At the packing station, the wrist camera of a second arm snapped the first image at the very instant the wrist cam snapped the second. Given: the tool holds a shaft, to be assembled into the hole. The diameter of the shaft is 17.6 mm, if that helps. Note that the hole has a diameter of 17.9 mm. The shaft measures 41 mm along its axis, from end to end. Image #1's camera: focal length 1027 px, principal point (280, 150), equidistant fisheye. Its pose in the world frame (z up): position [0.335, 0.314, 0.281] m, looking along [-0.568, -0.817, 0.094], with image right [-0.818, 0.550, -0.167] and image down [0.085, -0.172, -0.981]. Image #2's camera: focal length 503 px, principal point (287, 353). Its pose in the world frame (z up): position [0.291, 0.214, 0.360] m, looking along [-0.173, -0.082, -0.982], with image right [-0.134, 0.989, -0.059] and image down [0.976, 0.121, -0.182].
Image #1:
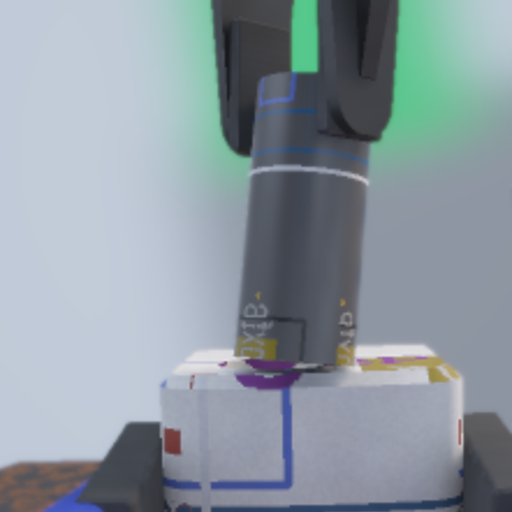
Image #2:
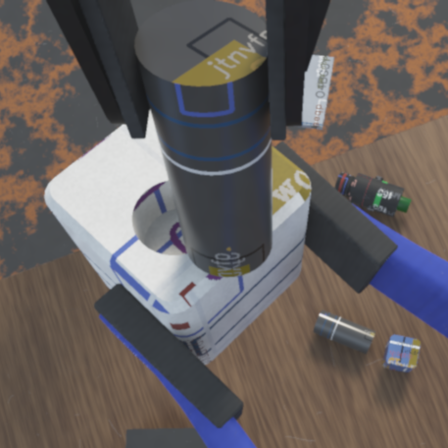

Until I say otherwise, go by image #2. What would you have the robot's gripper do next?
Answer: Swing the shaft's rear end 9° towards the camera, pivoting on its tip. Shift the shaft 9.4 mm left and 9.0 mm away from the camera. Then push it straight in.
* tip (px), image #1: (294, 362)
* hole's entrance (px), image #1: (274, 363)
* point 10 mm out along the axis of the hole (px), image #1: (272, 299)
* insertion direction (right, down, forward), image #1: [0.03, 0.99, -0.10]
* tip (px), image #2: (229, 240)
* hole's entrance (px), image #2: (175, 216)
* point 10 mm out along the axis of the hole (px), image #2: (165, 187)
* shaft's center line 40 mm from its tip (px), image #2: (204, 45)
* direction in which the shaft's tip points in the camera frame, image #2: [-0.02, 0.43, 0.90]
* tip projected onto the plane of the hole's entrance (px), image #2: (229, 244)
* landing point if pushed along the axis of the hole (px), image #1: (294, 372)
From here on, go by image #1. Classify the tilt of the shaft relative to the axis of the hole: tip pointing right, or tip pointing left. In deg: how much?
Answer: left, 6°
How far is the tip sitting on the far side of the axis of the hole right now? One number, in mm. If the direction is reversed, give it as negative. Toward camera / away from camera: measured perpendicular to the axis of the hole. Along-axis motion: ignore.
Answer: -12.7
